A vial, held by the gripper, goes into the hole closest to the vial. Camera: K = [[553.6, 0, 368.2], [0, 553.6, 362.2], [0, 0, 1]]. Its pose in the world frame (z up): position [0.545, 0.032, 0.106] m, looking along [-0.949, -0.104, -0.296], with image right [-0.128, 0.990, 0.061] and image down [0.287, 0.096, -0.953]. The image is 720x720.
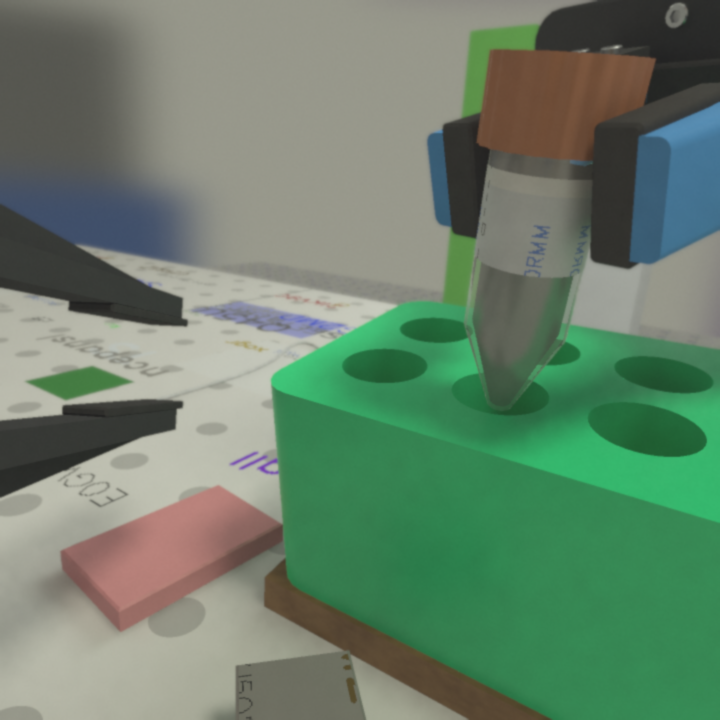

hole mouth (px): [499, 392]
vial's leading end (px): [499, 404]
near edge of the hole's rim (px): [497, 414]
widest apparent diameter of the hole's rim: 98 px
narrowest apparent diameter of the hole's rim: 42 px
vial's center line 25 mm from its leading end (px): [523, 284]
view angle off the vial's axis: 59°
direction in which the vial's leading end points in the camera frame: [-0.06, 0.88, 0.48]
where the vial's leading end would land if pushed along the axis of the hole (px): [498, 410]

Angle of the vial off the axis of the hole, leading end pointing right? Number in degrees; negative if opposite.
-5

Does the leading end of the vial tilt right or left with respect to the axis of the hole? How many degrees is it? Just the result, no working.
5° left

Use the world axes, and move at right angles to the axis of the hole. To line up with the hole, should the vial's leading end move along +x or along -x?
-x

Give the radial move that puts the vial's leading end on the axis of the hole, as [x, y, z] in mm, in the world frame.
[-8.1, 0.9, 1.0]

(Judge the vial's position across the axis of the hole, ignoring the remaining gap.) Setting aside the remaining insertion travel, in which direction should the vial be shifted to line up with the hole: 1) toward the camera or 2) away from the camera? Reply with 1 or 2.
2

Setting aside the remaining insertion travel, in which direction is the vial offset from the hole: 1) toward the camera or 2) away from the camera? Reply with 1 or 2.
1

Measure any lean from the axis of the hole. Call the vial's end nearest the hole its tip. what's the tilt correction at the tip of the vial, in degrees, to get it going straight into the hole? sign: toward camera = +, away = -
+4°

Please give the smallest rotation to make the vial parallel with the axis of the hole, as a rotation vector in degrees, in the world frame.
[4, -5, -1]

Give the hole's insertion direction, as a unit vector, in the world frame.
[-0.12, 0.05, -0.99]

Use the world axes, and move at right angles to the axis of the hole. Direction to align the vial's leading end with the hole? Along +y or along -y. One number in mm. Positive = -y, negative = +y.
-0.9
